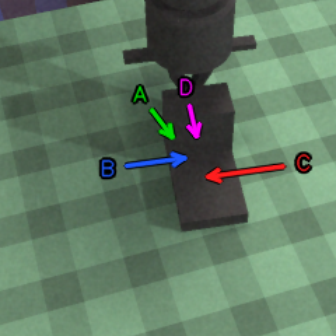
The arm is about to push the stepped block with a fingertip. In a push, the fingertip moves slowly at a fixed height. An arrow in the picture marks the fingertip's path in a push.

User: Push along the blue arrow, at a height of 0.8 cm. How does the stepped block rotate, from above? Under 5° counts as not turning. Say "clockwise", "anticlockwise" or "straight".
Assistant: straight
